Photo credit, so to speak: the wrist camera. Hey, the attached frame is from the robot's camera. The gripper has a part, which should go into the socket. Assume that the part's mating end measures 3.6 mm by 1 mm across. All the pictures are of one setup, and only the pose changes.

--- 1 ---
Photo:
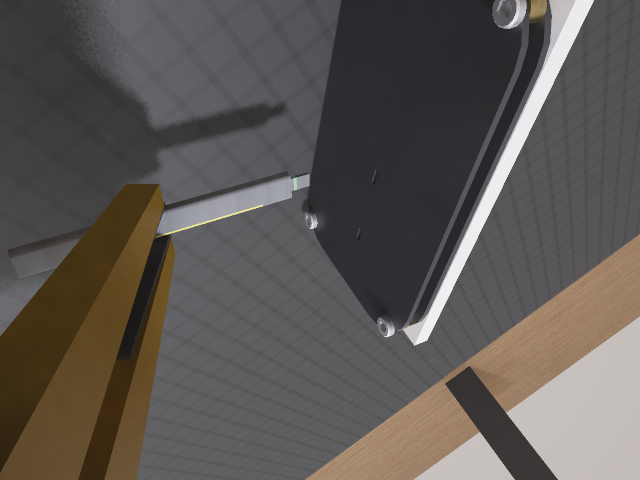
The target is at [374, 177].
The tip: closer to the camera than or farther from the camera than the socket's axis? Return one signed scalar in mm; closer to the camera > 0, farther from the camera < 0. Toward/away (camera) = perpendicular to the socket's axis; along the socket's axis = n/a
-3.6
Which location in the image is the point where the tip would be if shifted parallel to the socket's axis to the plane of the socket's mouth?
[365, 167]

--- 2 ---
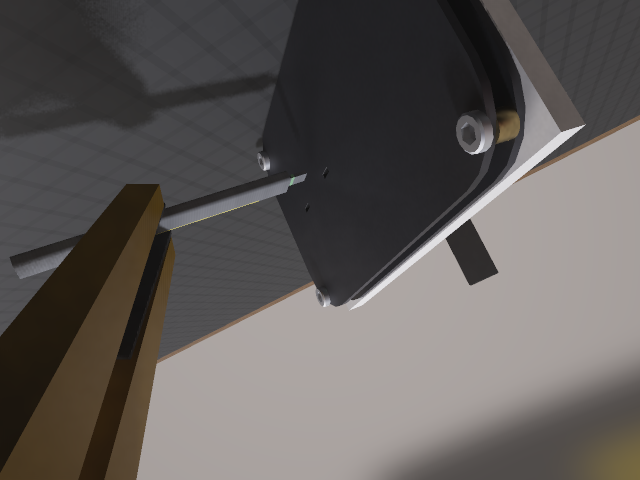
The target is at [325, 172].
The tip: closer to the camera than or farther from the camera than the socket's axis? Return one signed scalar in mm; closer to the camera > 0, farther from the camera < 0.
-8.7
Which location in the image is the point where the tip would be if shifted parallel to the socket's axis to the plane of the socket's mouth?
[311, 173]
